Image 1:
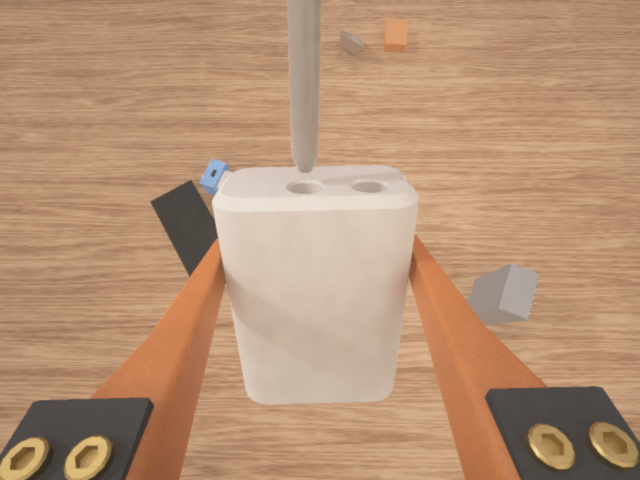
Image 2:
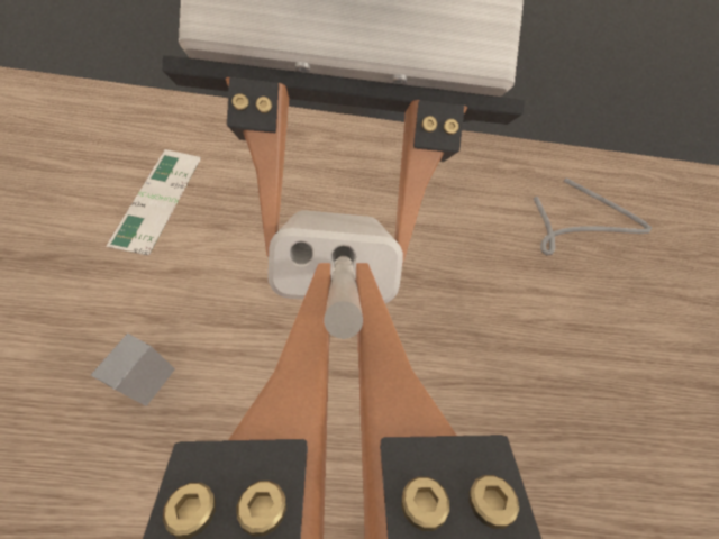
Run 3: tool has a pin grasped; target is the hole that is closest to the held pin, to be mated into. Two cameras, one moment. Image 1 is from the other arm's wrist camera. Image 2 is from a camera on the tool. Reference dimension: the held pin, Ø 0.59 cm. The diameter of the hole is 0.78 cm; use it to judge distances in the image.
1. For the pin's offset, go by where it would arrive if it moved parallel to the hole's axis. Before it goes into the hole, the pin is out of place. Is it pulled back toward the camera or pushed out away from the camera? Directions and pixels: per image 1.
Pushed out
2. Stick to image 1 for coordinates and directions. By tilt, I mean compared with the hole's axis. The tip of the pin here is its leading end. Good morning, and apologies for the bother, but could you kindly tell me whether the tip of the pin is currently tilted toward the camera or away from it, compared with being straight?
Away
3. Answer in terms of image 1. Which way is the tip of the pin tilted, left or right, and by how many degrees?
Left, 2 degrees
